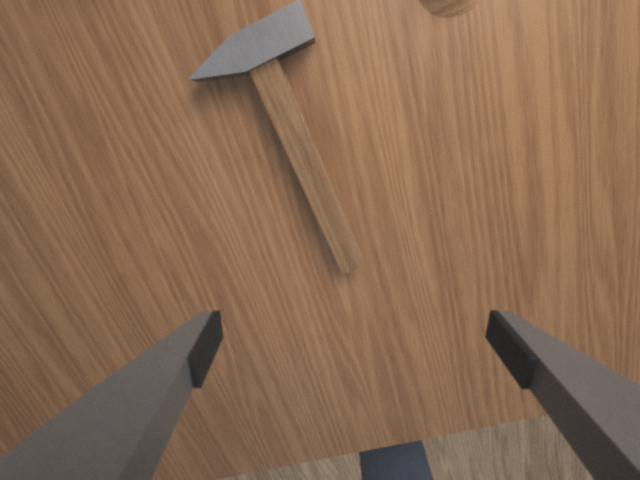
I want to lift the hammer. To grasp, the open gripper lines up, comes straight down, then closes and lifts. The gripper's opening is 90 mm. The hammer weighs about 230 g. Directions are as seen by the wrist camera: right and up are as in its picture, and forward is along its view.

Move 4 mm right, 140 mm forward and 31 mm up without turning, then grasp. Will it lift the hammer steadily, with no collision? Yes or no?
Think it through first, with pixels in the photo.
Open fingertips: (279, 236) and (400, 236)
Their height above the table: 7 mm
Way in: clear.
The fingers overlap it by 9 mm from their tips.
Width at the pads: 23 mm
Once gripped, the pads press on it about 20° from head-on.
Weight: about 230 g
Center of mass: (267, 62), 125 mm horizontally from the middle of where it's gripped
That's more twist than the pads can resist.
Answer: No

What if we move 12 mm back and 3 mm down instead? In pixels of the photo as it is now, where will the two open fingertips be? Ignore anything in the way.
(210, 343) and (506, 343)

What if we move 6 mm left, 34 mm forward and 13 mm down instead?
(229, 334) and (434, 334)

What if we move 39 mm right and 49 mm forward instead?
(331, 298) and (518, 298)

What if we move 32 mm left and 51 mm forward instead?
(186, 298) and (370, 298)

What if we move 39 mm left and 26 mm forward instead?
(146, 308) and (362, 308)

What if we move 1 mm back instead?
(221, 324) and (489, 324)

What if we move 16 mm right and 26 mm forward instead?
(278, 308) and (495, 308)
